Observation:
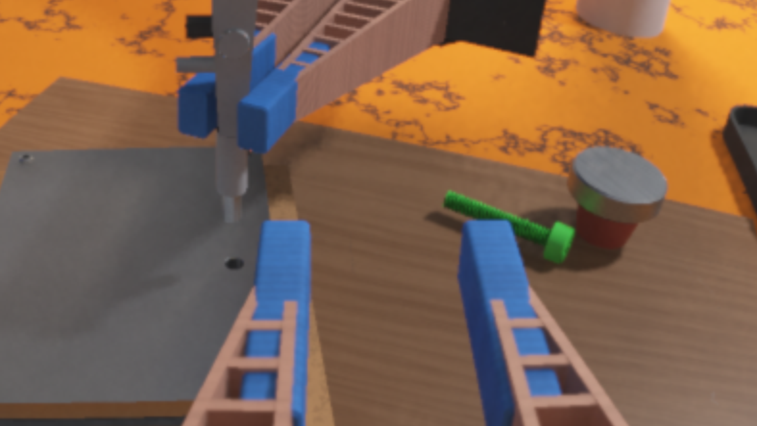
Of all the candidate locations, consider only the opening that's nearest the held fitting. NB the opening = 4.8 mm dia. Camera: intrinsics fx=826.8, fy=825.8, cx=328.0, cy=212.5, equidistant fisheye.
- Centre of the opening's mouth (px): (234, 263)
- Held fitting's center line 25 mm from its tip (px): (231, 127)
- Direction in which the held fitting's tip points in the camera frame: [-0.07, 0.79, 0.61]
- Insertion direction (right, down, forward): [-0.07, 0.81, 0.59]
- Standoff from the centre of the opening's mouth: 15.7 mm
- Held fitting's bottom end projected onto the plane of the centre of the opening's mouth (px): (231, 267)
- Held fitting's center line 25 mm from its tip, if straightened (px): (231, 126)
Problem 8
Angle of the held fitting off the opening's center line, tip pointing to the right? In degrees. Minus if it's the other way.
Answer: 0
